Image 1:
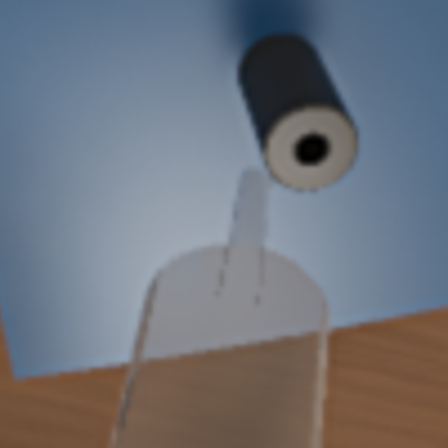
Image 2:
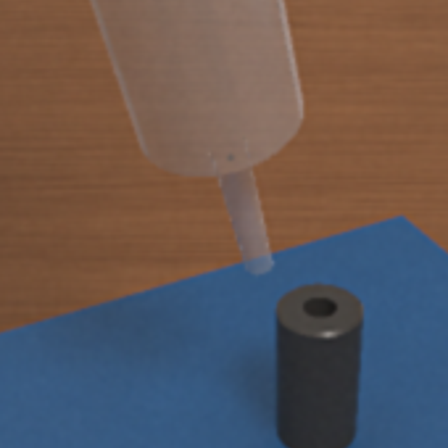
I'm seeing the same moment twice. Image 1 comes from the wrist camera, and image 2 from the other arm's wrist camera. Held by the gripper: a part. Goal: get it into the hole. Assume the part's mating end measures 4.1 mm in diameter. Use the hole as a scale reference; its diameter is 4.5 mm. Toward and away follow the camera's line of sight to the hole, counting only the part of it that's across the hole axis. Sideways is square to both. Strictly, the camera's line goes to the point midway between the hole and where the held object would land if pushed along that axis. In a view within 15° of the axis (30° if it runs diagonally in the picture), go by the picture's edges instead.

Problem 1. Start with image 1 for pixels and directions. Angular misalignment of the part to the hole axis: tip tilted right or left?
Right
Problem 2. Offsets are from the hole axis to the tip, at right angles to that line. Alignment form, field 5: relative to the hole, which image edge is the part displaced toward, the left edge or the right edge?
Left edge
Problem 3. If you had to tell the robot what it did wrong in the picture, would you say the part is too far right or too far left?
I'd say it's too far left.
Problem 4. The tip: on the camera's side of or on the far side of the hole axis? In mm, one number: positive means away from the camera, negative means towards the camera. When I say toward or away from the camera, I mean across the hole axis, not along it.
-3
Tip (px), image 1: (255, 180)
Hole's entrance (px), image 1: (311, 149)
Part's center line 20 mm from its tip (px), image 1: (238, 302)
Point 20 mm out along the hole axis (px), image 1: (348, 242)
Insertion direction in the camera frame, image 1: [-0.01, -0.34, 0.94]
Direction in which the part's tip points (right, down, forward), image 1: [0.21, -0.45, 0.87]
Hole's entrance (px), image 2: (320, 307)
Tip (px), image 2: (259, 264)
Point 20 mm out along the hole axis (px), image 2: (324, 168)
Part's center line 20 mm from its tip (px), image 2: (224, 135)
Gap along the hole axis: 8 mm
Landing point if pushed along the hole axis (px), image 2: (259, 316)
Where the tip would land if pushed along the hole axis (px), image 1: (244, 146)
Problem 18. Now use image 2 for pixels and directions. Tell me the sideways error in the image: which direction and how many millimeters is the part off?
Left, 8 mm
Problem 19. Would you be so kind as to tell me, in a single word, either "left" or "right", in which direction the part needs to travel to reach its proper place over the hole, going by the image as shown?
right
